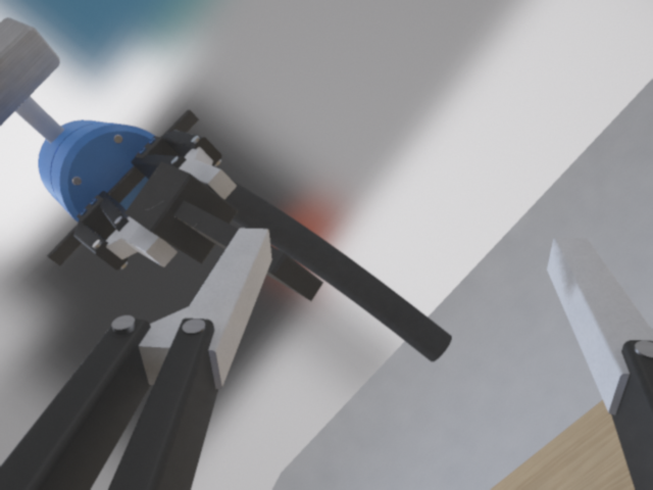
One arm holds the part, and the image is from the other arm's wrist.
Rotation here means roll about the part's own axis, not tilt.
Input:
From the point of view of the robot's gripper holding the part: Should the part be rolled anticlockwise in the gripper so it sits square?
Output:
yes
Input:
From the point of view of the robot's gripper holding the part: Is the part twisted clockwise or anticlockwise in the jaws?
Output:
clockwise
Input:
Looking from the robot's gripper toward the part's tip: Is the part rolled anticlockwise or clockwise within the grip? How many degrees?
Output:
clockwise, 8°
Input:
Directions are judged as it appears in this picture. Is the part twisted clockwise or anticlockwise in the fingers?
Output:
anticlockwise
